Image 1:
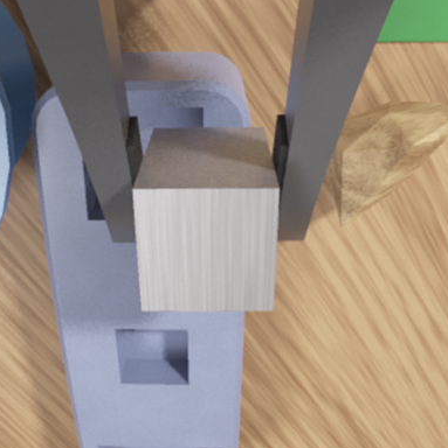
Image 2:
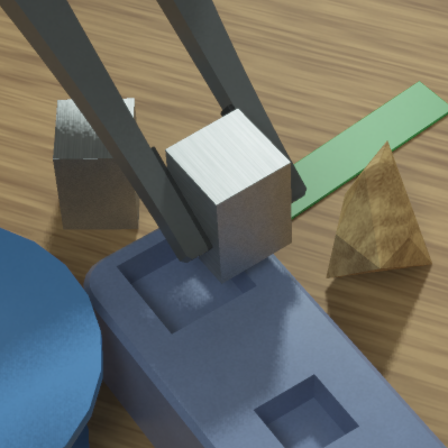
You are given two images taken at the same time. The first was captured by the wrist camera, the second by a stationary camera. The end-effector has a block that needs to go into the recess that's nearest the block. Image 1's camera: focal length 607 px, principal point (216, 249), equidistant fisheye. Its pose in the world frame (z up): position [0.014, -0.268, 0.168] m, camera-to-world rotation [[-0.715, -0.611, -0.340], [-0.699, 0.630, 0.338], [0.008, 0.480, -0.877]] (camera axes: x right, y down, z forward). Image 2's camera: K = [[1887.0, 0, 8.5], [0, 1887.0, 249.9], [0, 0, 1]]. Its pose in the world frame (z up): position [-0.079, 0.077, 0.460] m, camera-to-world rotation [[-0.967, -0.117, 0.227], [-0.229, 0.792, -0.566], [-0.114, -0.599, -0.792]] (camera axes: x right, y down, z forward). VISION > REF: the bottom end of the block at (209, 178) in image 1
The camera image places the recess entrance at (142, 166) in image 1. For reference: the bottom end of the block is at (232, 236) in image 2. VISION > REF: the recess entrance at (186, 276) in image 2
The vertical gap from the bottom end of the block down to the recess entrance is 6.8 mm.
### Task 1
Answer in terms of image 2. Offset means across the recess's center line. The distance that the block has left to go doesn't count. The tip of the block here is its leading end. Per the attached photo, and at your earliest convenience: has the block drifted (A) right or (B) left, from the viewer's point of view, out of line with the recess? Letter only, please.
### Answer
A
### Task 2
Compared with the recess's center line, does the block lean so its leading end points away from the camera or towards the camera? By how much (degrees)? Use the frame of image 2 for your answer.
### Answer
0°
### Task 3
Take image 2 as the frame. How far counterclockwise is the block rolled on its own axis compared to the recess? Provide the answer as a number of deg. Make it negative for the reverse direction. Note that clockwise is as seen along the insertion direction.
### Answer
1
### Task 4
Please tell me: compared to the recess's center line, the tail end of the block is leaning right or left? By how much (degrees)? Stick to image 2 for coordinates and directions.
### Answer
Left, 1°
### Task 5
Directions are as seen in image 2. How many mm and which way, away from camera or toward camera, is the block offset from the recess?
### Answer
7.8 mm away from the camera.
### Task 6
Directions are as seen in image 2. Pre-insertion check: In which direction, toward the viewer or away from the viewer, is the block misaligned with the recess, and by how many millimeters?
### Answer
Away from the viewer, 7.8 mm
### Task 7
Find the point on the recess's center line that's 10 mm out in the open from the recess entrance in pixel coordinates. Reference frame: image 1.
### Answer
(137, 182)
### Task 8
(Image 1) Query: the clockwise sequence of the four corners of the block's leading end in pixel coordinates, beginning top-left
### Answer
(153, 127), (264, 127), (261, 226), (158, 226)
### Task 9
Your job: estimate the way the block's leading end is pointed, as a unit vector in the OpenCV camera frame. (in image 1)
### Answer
[0.00, -0.47, 0.88]
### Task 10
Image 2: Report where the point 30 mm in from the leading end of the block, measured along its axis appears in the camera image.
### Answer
(227, 166)
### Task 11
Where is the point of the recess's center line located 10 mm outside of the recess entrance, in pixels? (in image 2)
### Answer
(184, 254)
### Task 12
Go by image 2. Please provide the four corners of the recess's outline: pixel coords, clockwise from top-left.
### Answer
(116, 266), (199, 220), (257, 285), (171, 334)
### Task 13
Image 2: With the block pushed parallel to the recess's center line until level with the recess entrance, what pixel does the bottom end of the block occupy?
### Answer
(232, 251)
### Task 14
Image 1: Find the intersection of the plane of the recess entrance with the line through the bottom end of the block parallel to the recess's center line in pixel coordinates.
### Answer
(209, 167)
